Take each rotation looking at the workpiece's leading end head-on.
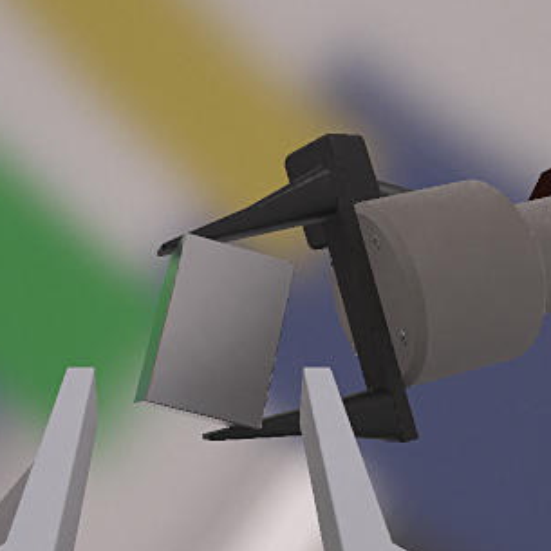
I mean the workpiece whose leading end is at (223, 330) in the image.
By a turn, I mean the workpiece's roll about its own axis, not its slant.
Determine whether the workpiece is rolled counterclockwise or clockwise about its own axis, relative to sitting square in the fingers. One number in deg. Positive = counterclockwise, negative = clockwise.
-28
